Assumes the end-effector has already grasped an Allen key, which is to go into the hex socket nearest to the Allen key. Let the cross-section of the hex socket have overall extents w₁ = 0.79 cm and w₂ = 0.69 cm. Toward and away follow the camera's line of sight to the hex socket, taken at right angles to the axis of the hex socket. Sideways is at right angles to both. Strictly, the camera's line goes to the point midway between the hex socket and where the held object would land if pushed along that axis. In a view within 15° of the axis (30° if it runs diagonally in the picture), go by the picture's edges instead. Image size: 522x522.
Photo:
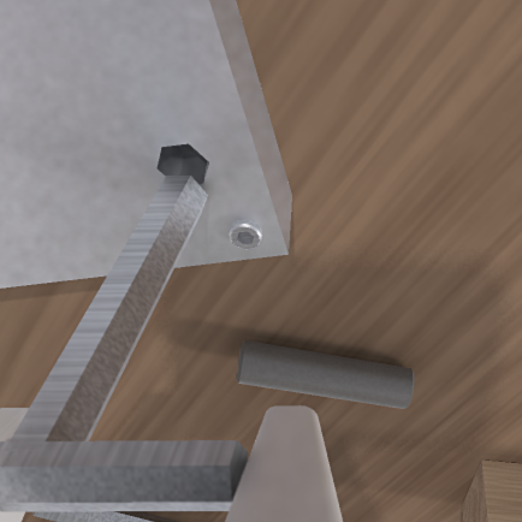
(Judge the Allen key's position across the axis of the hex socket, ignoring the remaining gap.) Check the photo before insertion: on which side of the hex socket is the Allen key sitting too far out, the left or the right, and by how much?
The right, 1 mm
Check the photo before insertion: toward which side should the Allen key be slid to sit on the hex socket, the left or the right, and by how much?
The left, 1 mm
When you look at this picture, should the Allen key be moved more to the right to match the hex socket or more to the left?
left
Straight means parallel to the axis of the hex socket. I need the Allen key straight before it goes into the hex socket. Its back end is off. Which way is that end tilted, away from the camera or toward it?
Toward the camera.
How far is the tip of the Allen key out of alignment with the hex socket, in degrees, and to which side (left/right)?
9 degrees, right
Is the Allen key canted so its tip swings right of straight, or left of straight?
Right
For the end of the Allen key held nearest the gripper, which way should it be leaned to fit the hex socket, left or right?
right
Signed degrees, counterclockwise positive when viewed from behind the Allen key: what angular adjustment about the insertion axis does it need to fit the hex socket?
+3
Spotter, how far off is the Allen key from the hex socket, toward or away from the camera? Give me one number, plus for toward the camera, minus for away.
-4 mm
